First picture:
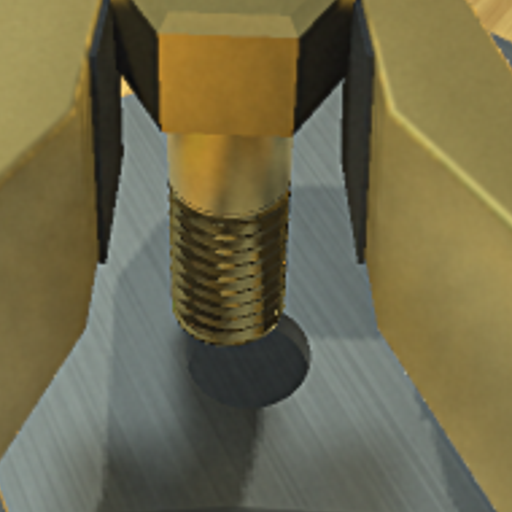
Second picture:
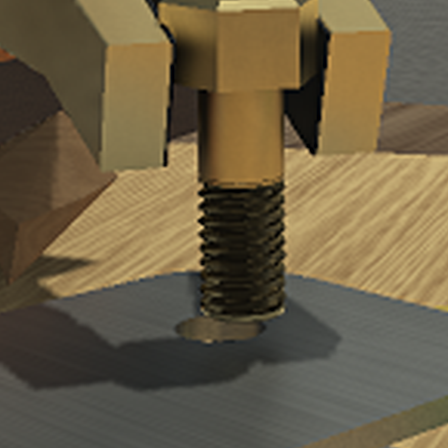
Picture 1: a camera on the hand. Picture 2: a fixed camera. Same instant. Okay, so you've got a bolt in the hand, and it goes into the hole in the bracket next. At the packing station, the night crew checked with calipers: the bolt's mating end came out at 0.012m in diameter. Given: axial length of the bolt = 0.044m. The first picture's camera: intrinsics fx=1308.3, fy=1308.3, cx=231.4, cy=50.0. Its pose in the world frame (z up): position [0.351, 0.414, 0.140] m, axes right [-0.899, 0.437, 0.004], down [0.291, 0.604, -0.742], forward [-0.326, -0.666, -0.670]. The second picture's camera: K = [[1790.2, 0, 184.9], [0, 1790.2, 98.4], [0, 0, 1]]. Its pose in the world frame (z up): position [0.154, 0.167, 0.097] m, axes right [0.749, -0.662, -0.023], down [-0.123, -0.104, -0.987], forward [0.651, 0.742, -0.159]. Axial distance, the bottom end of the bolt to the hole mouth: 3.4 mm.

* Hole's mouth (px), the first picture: [248, 354]
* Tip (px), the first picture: [227, 303]
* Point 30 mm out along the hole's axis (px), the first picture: [252, 153]
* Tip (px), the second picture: [243, 309]
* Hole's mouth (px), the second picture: [220, 327]
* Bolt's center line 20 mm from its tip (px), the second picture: [241, 167]
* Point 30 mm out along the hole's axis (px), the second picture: [215, 113]
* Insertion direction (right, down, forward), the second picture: [0.02, 0.99, 0.16]
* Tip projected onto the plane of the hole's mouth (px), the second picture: [243, 333]
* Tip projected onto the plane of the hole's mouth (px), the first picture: [227, 323]
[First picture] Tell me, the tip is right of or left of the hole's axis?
Left
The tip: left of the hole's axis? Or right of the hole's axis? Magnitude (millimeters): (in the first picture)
2.2 mm left
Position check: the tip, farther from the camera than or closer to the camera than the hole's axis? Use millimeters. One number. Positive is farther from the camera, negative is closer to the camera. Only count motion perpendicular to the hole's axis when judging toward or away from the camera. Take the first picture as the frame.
3.8
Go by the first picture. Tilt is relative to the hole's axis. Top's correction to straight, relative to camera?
3° toward the camera.
